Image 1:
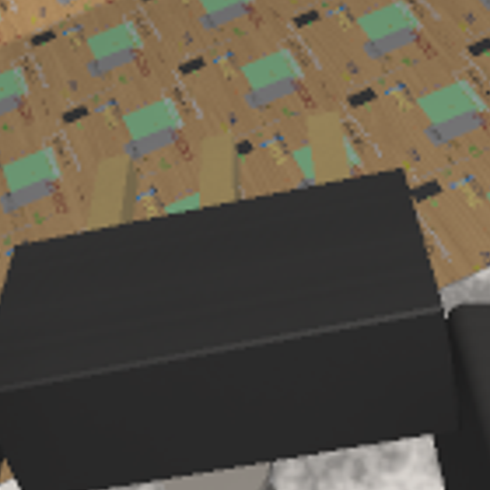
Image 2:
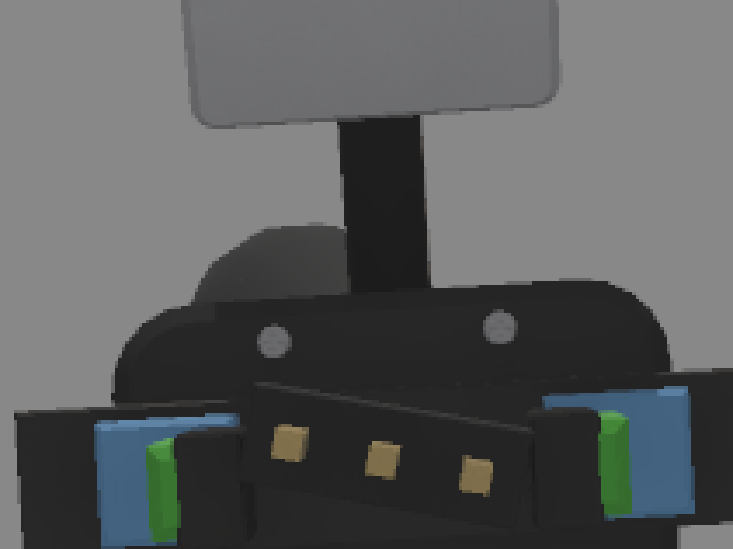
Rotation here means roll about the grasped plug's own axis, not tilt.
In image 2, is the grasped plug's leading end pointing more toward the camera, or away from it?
toward

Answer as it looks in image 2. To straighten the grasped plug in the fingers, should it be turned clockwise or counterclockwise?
counterclockwise
